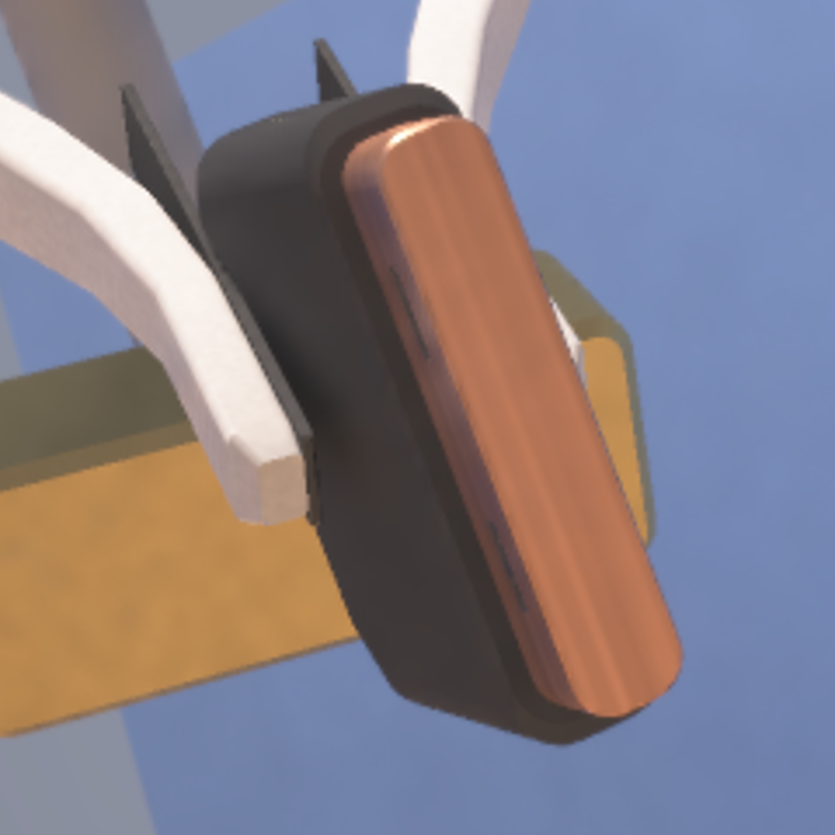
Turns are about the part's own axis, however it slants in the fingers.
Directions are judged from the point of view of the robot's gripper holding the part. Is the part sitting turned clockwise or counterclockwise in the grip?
clockwise

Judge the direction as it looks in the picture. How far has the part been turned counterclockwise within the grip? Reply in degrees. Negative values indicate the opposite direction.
8

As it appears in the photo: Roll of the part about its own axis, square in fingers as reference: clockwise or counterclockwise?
counterclockwise

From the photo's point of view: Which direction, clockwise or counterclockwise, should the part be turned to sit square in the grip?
clockwise
